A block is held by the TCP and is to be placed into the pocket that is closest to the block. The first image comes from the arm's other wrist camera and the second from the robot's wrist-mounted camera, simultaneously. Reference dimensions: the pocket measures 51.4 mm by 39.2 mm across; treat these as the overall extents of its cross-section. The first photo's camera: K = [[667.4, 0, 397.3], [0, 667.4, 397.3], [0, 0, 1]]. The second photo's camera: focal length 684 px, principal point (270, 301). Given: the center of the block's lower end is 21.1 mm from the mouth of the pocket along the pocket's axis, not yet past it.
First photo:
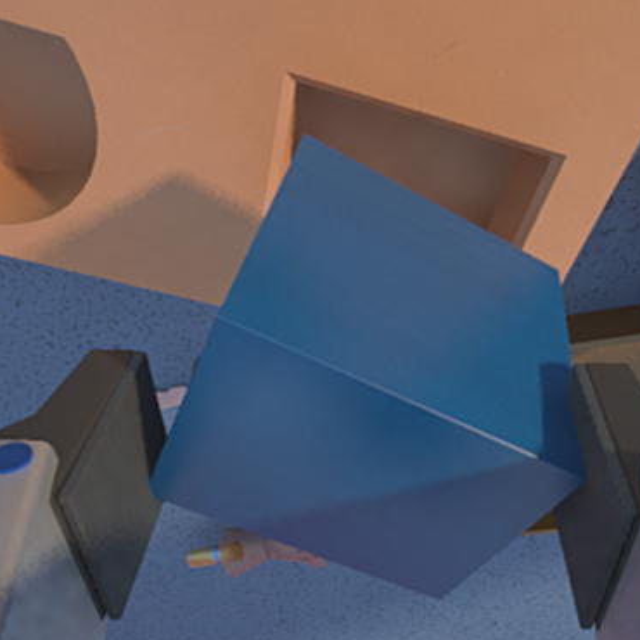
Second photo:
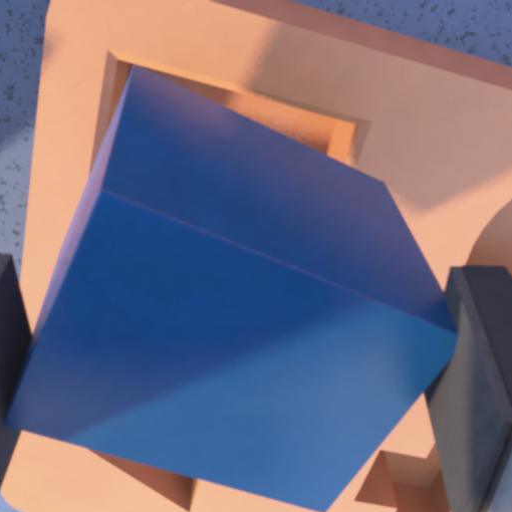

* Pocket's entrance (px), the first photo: (399, 214)
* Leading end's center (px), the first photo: (389, 284)
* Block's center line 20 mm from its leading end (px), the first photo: (376, 351)
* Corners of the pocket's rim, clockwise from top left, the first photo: (294, 85), (553, 162), (481, 314), (265, 260)
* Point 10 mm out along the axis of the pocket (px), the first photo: (398, 240)
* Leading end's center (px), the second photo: (222, 213)
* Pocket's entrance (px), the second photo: (219, 182)
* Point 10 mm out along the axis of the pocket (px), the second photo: (217, 202)
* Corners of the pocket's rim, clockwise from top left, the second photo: (115, 61), (360, 128), (304, 281), (89, 232)
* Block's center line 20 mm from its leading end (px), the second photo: (225, 267)
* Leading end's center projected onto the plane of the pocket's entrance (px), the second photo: (225, 170)
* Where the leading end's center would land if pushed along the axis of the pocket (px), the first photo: (393, 226)
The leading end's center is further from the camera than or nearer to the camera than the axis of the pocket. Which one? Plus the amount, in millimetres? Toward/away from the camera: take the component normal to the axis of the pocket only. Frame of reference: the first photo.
2.9 mm further
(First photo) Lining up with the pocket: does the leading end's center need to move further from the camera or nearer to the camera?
Nearer
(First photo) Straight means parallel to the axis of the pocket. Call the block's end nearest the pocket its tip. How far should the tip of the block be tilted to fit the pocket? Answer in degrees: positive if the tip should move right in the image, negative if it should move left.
-4°
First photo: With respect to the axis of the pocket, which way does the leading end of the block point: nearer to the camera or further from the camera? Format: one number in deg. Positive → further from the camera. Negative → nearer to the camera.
+1
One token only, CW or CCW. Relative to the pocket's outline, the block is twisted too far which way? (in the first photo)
CW
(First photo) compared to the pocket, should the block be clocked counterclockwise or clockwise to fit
counterclockwise
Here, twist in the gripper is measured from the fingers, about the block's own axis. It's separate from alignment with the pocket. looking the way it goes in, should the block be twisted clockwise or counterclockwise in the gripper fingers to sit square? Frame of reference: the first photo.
counterclockwise
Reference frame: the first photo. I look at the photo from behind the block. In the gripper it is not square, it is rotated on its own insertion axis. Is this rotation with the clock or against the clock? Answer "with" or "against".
with
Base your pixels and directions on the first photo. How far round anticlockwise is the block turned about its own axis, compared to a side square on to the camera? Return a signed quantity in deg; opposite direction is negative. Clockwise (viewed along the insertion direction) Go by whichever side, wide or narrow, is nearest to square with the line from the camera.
-18
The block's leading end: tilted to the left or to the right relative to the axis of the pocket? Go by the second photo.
Left
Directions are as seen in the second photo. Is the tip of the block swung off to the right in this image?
No.
